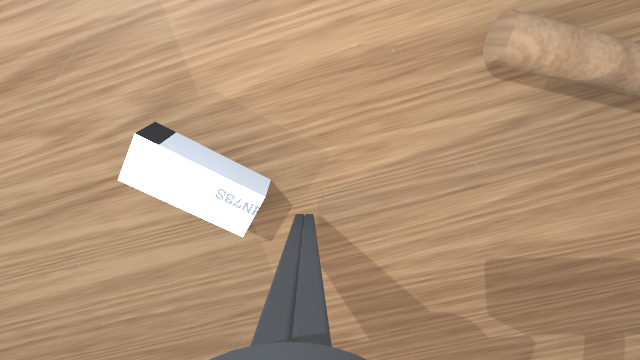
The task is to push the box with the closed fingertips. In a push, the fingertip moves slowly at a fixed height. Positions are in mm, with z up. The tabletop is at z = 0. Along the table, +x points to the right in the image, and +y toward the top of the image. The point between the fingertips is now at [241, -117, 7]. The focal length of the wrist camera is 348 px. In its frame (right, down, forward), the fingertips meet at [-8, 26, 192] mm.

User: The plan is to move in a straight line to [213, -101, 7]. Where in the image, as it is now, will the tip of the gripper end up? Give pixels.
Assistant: [253, 202]

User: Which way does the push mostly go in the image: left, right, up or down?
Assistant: left

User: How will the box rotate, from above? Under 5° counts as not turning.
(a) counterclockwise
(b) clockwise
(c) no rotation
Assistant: c

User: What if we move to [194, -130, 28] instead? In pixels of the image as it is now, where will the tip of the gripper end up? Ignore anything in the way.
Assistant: [213, 271]

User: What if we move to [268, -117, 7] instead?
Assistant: [354, 227]

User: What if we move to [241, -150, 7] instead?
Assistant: [306, 276]

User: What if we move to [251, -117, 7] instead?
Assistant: [324, 227]
